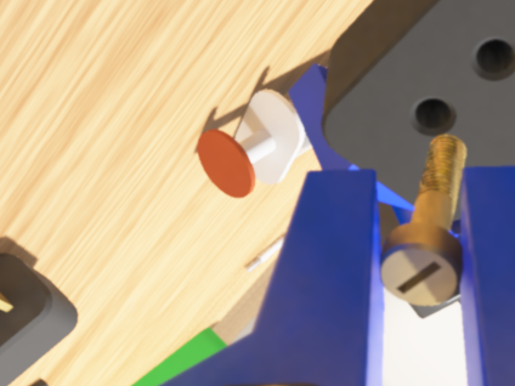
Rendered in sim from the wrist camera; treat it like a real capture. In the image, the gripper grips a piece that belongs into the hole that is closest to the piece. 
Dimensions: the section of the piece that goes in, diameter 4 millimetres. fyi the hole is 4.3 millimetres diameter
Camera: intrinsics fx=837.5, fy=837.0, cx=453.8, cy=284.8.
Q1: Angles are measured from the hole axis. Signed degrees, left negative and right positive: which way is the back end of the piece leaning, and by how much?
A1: -9.4°

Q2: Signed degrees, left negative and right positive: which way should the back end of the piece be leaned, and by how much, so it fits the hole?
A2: +9.4°

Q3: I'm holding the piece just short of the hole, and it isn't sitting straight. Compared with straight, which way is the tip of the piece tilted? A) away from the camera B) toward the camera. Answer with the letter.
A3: A

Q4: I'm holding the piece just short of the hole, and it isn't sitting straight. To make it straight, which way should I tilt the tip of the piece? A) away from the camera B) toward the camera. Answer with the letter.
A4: B

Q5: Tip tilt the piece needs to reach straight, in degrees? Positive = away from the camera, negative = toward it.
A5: -2.2°

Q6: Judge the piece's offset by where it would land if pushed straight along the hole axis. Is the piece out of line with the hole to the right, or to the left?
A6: right

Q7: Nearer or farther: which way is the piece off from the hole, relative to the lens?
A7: Nearer
